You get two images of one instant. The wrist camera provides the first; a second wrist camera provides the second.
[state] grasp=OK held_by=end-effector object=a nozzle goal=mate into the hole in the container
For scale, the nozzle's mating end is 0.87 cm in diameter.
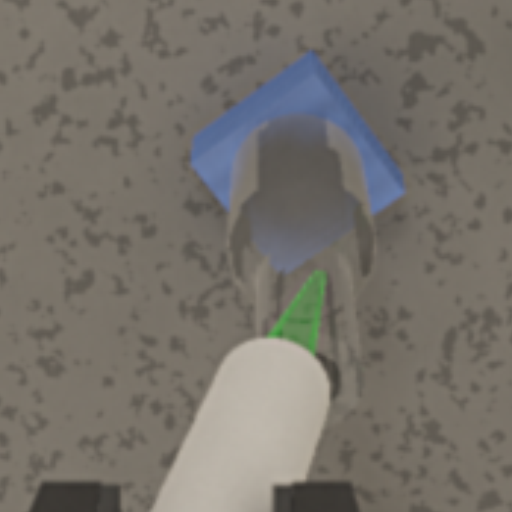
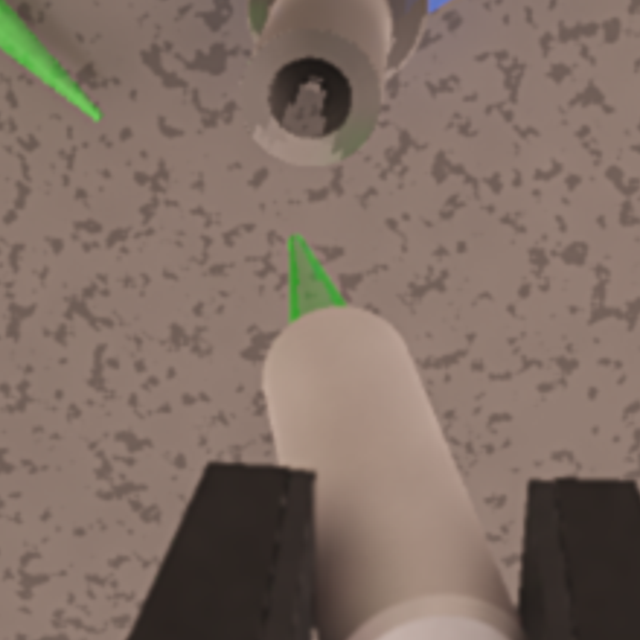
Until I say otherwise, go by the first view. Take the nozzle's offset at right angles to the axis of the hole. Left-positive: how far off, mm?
-2.5 mm
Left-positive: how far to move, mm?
2.5 mm
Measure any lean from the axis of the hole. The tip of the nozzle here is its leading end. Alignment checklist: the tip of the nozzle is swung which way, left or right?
right
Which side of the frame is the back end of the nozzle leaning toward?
Left
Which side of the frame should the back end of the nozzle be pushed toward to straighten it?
Right
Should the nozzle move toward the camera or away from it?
away
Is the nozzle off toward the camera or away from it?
toward
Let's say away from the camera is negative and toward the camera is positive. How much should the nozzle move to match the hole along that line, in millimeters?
-16.9 mm
